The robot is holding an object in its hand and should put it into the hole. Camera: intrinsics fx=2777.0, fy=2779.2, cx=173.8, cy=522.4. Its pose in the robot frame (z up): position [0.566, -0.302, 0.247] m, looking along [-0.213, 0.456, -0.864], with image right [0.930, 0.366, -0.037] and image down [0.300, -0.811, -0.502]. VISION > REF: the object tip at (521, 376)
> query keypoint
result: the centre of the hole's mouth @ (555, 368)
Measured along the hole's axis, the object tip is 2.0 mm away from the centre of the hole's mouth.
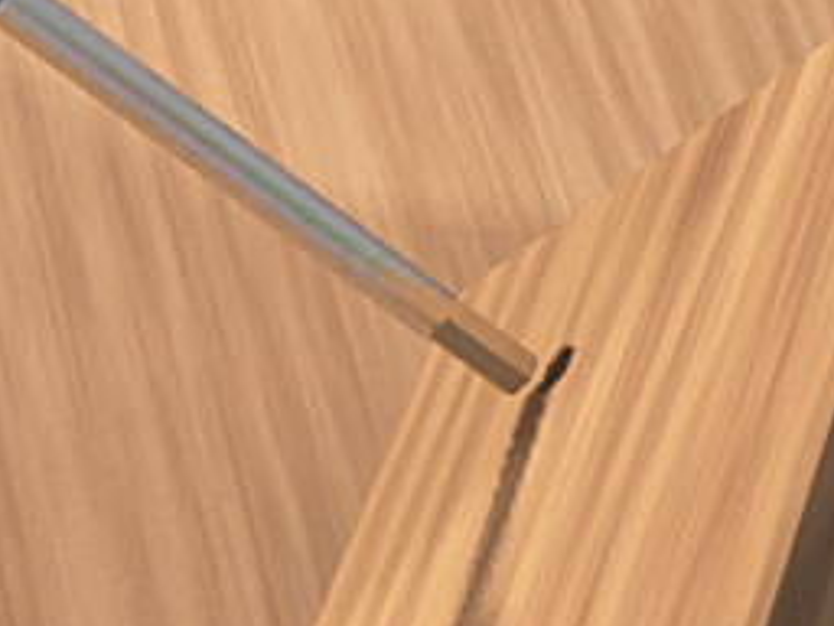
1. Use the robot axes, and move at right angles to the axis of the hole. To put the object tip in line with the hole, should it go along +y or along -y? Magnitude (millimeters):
1.5 mm +y

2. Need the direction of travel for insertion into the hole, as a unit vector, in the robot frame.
[0.86, 0.00, -0.50]

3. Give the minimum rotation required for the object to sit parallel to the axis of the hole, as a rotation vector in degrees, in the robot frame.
[0, -3, 1]

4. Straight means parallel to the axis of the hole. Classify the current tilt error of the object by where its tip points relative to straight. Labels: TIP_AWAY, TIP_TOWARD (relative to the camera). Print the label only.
TIP_AWAY

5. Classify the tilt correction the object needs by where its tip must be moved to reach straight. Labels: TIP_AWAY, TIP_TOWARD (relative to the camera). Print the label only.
TIP_TOWARD

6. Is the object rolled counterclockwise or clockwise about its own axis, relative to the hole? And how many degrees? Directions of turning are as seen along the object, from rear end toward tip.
Can't tell exactly from this view: probably between 10° clockwise and 18° counterclockwise. A closer look or another angle would help.

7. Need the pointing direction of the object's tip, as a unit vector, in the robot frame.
[0.83, -0.01, -0.55]
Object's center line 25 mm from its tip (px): (306, 218)
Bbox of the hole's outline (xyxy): [538, 345, 573, 391]
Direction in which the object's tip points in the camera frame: [0.79, 0.54, 0.29]
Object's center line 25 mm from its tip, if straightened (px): (296, 227)
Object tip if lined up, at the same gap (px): (538, 356)
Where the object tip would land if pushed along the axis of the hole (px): (538, 388)
